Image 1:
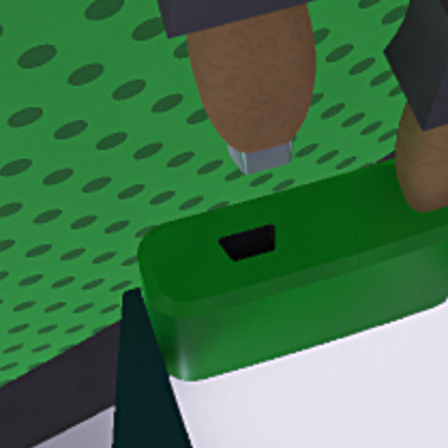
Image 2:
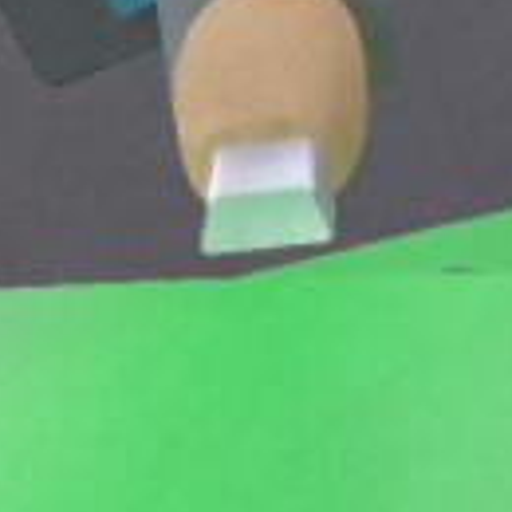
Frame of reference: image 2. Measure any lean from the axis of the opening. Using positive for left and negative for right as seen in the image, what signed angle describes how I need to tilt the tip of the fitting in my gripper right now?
5°

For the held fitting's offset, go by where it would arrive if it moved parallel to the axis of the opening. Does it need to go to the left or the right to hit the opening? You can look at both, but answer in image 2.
left

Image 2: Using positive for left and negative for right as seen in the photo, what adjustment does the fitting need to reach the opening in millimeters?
+1.7 mm

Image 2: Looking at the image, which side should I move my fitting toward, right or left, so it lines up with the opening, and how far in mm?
Left, 1.7 mm
